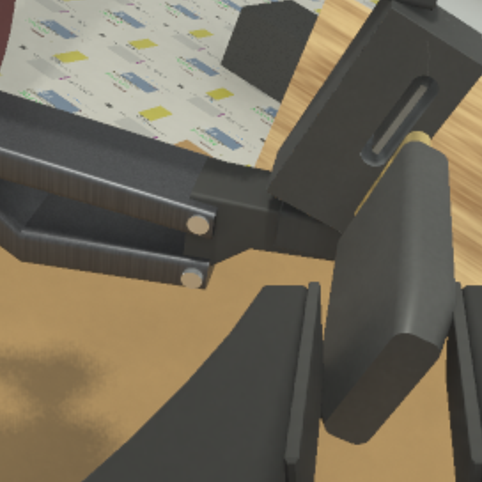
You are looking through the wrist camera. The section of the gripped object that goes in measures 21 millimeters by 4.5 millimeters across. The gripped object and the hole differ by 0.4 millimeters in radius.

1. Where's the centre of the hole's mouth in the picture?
(398, 122)

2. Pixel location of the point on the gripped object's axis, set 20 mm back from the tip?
(388, 248)

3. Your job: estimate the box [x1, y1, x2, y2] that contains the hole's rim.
[356, 70, 444, 170]

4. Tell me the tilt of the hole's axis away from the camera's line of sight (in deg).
28

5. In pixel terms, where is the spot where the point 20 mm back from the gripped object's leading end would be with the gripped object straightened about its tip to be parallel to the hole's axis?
(387, 249)

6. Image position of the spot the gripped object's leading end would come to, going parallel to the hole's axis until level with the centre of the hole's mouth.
(395, 134)

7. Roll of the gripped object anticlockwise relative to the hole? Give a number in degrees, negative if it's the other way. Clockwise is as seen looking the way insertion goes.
3

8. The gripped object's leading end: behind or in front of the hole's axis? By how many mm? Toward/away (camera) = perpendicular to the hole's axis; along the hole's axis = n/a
2.6 mm behind

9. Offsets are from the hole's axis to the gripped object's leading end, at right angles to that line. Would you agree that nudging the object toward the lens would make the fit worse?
No

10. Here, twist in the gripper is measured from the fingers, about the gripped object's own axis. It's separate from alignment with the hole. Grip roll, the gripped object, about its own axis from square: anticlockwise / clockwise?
Clockwise

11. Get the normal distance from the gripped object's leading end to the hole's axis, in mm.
2.6
